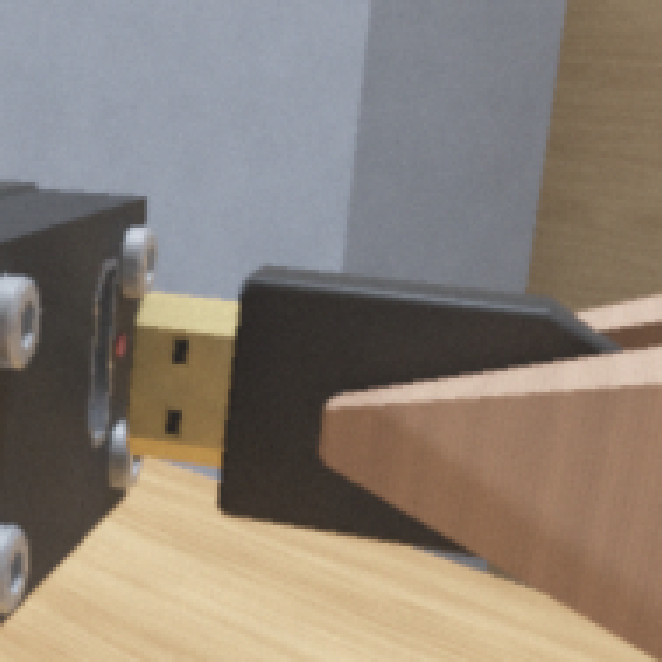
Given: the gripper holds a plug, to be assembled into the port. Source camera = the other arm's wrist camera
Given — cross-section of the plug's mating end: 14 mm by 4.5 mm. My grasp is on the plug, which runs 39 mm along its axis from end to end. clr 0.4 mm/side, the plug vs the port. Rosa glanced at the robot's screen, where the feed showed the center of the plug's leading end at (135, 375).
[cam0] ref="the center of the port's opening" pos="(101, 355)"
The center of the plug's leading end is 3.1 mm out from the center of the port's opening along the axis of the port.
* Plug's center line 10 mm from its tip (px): (248, 391)
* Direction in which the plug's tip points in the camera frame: [-0.94, -0.16, 0.30]
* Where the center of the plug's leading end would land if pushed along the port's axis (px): (101, 371)
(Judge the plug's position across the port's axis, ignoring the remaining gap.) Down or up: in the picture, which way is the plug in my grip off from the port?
down
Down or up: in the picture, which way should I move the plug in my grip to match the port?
up
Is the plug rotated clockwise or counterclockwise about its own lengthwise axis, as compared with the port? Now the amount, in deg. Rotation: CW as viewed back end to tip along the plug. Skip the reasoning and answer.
0°
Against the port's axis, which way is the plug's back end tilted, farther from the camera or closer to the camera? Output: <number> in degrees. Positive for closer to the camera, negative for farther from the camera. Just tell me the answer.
1
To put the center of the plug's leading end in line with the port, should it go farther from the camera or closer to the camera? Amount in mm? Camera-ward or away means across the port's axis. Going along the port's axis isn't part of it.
0.4 mm closer
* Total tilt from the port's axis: 2°
